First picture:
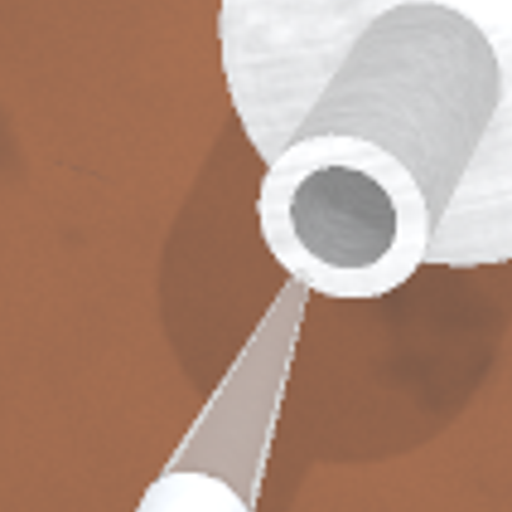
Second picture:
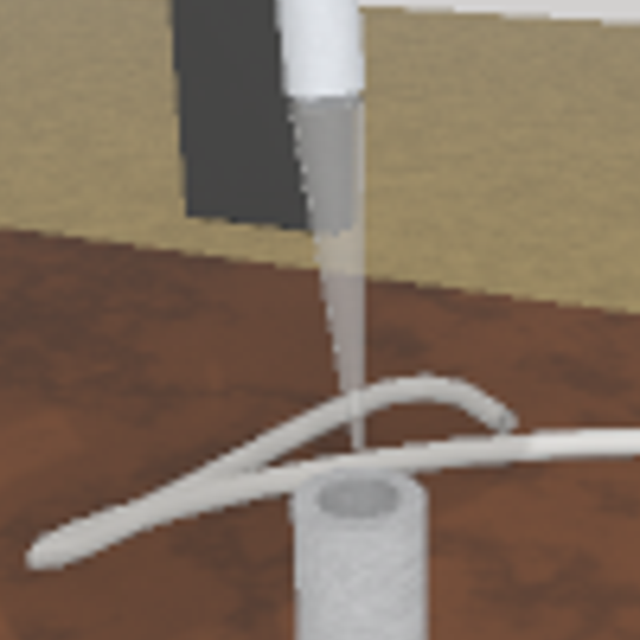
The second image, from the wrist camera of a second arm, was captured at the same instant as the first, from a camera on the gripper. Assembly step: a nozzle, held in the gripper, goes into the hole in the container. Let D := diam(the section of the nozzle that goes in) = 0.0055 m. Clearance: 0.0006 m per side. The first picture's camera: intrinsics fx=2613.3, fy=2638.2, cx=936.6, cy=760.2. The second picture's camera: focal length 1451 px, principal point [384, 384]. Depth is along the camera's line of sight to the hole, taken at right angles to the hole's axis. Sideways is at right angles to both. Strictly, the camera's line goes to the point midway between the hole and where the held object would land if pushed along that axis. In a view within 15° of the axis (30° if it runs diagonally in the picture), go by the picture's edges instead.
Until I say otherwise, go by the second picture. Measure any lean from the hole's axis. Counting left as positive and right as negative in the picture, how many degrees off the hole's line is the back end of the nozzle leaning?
3°
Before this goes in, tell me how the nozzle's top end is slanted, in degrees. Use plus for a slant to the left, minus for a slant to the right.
+3°
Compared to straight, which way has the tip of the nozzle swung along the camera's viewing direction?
Toward the camera
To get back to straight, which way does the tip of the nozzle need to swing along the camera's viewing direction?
Away from the camera
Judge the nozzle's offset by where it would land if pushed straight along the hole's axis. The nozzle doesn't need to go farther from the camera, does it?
No, it doesn't.
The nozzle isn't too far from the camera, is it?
Yes, it is.
